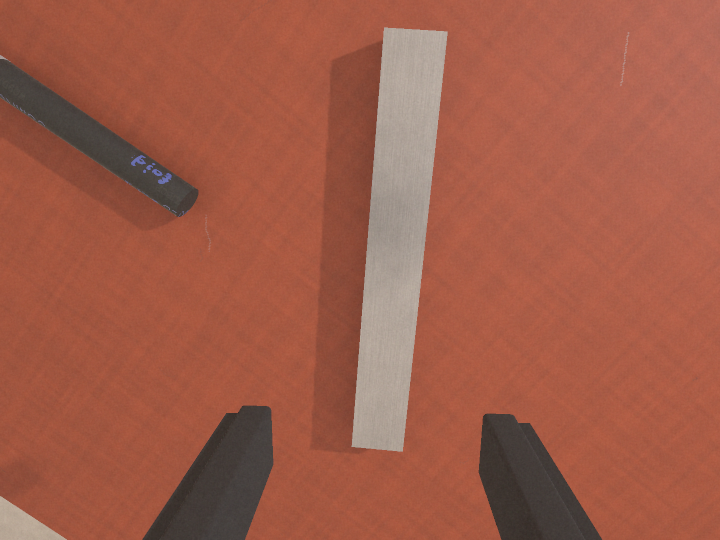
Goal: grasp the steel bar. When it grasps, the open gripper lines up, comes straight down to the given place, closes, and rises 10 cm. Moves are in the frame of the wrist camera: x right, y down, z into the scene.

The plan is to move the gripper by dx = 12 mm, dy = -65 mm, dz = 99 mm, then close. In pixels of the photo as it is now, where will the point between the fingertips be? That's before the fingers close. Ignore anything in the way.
(393, 210)

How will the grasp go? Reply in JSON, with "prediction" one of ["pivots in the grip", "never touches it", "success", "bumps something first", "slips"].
{"prediction": "success"}

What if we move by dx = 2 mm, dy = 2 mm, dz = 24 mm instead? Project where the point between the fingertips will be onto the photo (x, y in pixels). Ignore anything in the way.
(379, 411)

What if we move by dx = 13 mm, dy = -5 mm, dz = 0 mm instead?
(431, 416)

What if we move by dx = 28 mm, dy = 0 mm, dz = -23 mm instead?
(551, 497)

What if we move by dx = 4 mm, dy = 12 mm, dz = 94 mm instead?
(376, 379)
